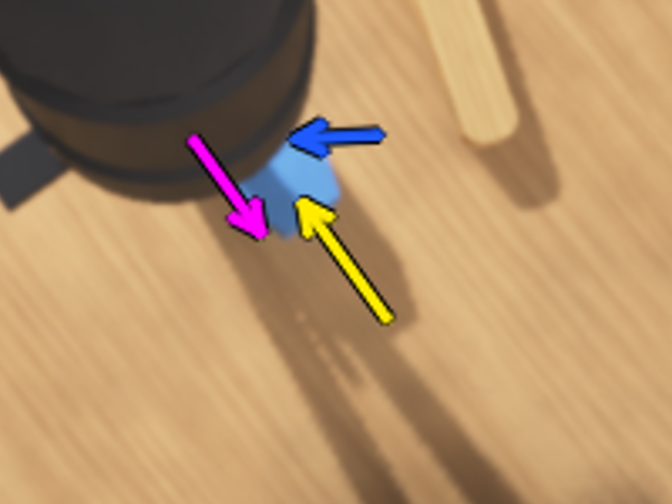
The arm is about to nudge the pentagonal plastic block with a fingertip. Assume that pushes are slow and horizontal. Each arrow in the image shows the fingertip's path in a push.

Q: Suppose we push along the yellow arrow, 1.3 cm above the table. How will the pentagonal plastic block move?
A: It slides along with almost no turn.
